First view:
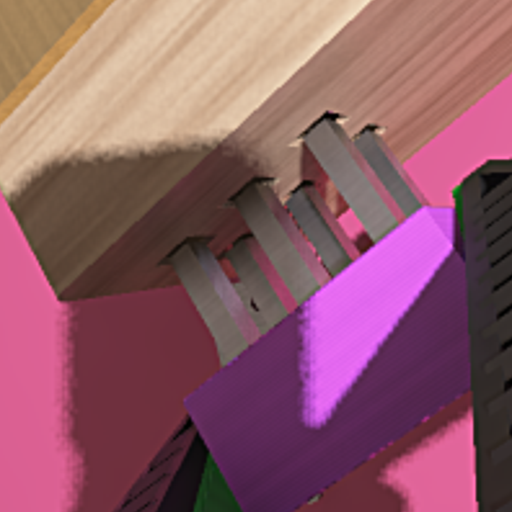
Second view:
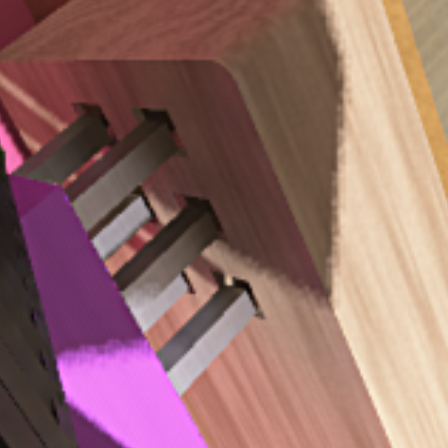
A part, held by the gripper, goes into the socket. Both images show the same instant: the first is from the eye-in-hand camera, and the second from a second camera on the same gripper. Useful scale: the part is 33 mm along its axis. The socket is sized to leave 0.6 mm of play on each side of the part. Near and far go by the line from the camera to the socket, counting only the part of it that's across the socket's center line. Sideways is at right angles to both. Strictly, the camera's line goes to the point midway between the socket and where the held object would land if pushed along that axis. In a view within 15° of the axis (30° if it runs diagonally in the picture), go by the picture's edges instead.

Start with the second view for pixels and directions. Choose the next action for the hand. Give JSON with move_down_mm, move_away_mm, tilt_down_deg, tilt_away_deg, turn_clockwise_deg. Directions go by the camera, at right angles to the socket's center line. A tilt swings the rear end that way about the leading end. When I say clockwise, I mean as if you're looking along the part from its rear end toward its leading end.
{"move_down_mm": -0.4, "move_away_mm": 0.2, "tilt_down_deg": 0, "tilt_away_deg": 0, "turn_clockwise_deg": 0}
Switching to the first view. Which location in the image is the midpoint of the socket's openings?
[276, 194]
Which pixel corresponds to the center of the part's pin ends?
[276, 193]
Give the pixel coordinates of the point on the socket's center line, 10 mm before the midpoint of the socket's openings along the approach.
[317, 256]
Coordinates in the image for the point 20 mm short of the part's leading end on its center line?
[361, 322]
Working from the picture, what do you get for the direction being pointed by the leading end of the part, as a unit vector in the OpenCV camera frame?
[-0.56, -0.78, 0.28]
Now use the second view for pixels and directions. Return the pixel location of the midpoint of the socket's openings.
[166, 209]
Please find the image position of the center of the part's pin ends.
[168, 212]
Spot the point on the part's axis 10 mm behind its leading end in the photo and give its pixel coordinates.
[112, 265]
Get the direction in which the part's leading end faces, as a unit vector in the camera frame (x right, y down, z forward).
[0.72, -0.58, 0.38]
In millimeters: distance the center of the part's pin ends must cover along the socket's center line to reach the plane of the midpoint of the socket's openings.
0.2 mm
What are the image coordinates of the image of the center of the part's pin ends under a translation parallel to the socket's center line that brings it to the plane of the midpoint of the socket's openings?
[169, 211]
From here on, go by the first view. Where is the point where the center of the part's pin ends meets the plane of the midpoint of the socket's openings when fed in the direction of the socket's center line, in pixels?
[276, 192]
